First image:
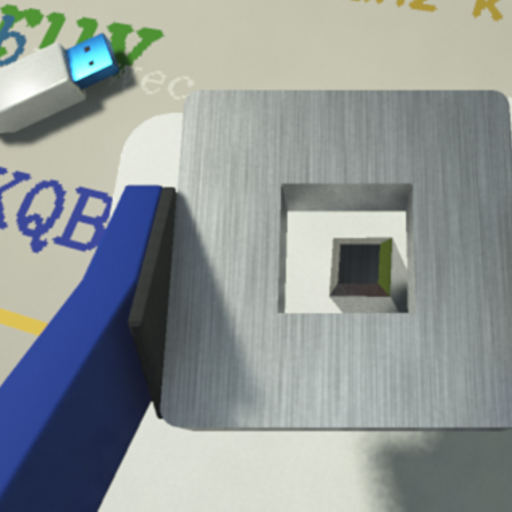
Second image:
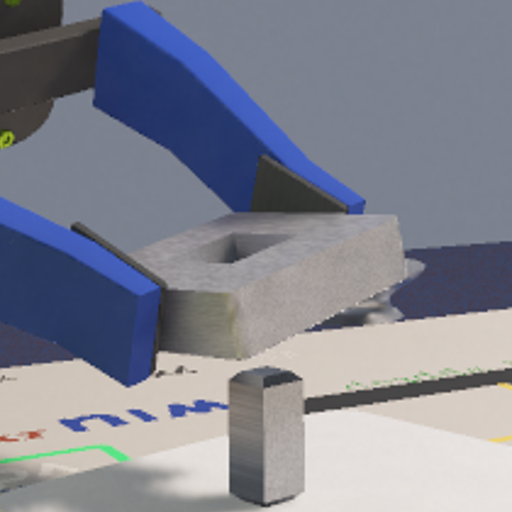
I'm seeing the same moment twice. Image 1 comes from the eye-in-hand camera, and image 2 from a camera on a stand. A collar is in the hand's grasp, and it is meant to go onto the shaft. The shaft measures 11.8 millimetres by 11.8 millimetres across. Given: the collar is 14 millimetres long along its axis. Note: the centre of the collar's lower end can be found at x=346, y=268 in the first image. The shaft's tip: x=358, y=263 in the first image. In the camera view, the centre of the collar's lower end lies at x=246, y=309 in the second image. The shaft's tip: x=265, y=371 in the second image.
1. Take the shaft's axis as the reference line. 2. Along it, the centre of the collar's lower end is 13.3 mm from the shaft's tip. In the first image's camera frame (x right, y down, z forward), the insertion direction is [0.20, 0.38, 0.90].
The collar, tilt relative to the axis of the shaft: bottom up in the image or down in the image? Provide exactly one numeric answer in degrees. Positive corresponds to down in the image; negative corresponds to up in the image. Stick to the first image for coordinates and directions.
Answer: -4
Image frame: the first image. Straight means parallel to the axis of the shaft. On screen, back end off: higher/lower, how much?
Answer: Lower, 4°
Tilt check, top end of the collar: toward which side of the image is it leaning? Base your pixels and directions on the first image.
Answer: Right
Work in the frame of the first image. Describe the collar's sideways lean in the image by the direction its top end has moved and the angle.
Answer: Right, 12°
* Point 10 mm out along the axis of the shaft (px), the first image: x=348, y=246
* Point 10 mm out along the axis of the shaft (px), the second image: x=264, y=326
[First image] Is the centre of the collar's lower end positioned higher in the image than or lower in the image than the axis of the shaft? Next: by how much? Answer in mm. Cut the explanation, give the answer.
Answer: 5.3 mm lower
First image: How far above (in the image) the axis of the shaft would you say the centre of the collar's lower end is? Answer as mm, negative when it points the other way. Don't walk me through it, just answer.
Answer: -5.3
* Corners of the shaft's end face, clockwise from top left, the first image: x=340, y=244, x=380, y=243, x=378, y=283, x=337, y=283
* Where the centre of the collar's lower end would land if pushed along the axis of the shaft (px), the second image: x=247, y=368
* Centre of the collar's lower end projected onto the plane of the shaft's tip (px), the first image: x=361, y=290
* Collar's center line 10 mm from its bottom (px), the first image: x=346, y=253
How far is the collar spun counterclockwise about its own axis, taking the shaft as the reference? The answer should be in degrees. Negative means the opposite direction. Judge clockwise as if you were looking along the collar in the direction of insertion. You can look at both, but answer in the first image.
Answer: 3
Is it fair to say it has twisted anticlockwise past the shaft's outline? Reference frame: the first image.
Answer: Yes
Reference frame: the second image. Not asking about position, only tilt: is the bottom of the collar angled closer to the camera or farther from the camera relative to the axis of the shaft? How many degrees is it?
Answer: 6° farther
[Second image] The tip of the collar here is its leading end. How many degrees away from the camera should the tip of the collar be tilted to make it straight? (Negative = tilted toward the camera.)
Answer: -6°
